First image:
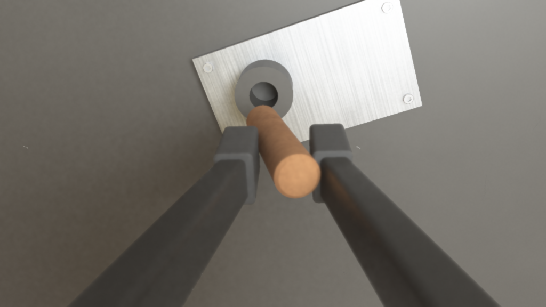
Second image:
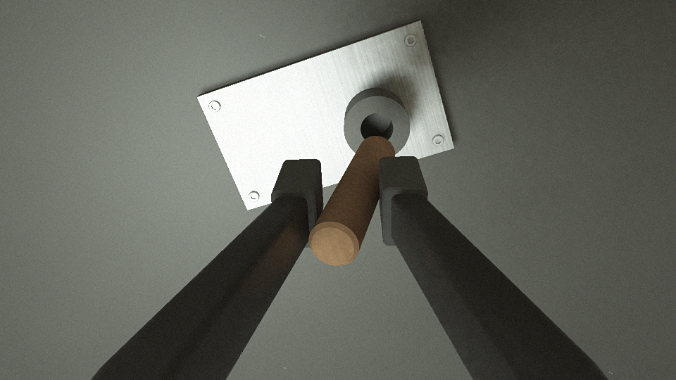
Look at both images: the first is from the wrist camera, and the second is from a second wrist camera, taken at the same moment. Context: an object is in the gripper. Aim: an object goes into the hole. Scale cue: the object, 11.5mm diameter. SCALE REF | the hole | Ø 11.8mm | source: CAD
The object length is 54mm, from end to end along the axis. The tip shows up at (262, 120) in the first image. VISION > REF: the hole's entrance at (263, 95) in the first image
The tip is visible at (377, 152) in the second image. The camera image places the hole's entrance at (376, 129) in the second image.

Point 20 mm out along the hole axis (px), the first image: (260, 111)
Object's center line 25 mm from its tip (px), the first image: (275, 141)
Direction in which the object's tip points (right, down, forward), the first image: [-0.18, -0.32, 0.93]
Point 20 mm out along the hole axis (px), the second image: (379, 146)
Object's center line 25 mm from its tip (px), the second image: (360, 187)
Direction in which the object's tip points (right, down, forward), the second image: [0.25, -0.45, 0.86]
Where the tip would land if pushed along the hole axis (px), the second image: (374, 126)
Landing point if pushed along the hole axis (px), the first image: (266, 98)

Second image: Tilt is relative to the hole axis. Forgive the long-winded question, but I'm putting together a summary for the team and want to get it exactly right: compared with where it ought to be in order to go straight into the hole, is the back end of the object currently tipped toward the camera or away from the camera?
Away

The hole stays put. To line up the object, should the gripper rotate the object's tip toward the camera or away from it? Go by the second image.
Rotate the tip 2.3° away from the camera.
